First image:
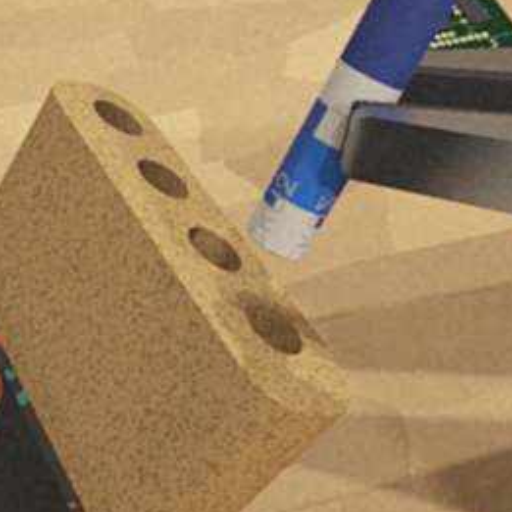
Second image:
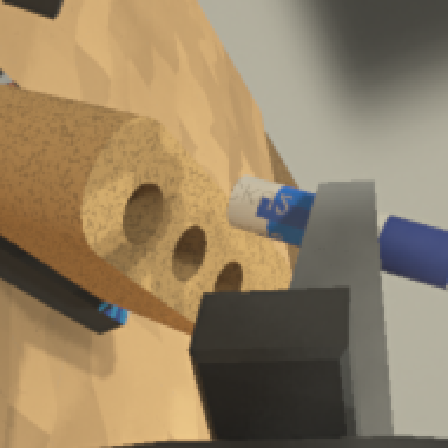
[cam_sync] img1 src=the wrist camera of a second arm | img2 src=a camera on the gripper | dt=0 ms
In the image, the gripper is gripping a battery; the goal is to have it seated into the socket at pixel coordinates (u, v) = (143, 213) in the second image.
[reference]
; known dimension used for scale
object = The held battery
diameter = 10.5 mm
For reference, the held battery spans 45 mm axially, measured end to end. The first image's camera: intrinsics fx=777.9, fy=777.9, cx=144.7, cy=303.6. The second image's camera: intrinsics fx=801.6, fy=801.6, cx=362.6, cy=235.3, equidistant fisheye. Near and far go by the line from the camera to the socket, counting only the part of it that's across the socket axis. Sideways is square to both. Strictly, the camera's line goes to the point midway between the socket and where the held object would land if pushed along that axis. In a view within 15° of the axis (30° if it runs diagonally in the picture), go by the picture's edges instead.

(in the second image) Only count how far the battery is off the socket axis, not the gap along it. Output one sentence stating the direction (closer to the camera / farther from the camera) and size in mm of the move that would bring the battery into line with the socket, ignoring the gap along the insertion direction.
Move it 8.2 mm closer to the camera.
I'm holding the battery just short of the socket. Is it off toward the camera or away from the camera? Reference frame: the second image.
It's off away from the camera.
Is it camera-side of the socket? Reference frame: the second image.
No.
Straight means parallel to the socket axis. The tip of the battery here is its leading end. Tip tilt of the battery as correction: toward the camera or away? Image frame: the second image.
As correction, the tip should be tilted 9° away from the camera.
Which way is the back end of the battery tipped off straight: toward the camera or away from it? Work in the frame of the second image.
The back end is tipped away from the camera.
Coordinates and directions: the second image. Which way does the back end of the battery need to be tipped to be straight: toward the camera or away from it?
The back end needs to be tipped toward the camera.
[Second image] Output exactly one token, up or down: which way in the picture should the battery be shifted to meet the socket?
down
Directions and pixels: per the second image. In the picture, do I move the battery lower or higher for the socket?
Move it lower in the picture.
